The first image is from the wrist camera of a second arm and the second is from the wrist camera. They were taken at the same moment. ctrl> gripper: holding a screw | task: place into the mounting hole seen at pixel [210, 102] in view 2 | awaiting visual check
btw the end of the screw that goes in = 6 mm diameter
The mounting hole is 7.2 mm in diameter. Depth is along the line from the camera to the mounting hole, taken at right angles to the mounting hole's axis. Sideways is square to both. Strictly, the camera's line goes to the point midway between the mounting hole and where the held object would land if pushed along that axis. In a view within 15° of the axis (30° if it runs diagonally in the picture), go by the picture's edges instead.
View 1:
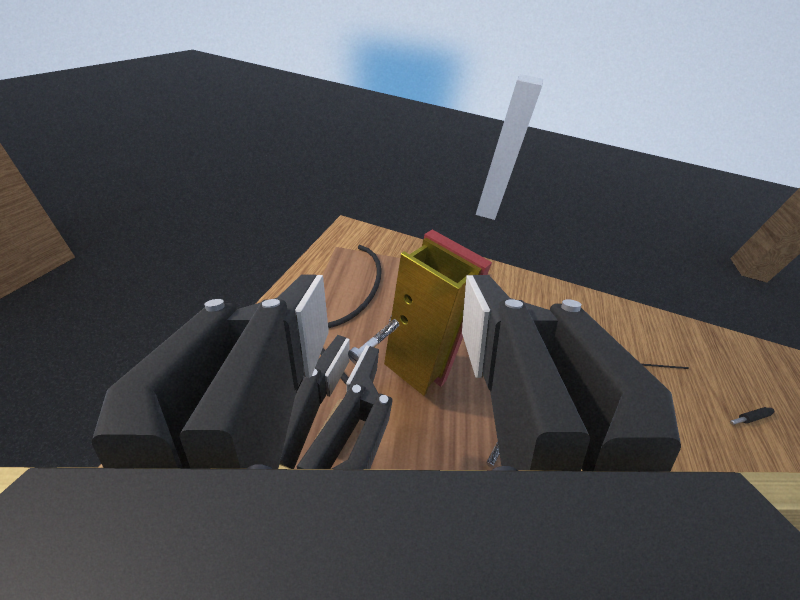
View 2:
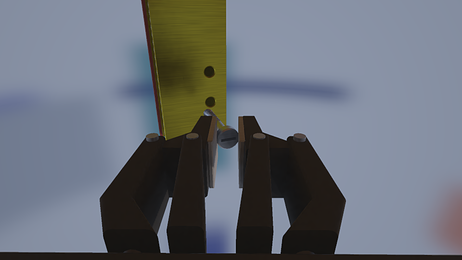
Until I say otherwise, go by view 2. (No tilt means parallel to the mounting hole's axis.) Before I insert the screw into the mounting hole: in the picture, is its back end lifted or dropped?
Lifted

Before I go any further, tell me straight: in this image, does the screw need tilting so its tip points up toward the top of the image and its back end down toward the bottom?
Yes

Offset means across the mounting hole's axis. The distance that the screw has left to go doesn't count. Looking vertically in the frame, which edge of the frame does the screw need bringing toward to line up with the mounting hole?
The bottom edge

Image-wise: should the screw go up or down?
Down

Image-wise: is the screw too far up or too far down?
Too far up

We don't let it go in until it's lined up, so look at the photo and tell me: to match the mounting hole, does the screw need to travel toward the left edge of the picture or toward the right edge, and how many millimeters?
Toward the right edge, 8 mm

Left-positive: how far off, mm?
8 mm

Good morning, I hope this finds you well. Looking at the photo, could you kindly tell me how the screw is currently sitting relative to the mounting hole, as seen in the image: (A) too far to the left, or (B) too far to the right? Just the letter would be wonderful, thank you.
A
